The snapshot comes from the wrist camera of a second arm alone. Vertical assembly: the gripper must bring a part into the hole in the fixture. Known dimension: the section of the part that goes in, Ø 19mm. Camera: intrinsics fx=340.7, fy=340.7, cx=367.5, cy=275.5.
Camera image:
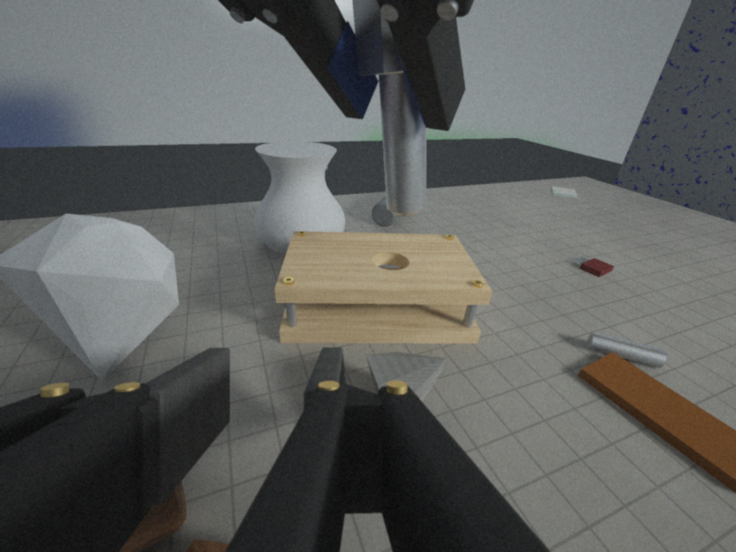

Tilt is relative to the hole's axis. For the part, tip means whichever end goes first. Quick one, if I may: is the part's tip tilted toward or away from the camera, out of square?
Away
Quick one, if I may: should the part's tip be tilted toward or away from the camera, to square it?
Toward
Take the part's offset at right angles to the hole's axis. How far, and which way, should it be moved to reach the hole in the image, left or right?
5.1 mm left
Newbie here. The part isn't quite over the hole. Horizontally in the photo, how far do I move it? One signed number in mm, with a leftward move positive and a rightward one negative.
+5.1 mm
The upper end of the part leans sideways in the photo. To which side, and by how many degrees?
Left, 8°
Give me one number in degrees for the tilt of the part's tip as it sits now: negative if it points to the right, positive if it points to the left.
-8°
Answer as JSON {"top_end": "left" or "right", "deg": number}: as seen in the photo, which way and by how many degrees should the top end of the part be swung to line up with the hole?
{"top_end": "right", "deg": 8}
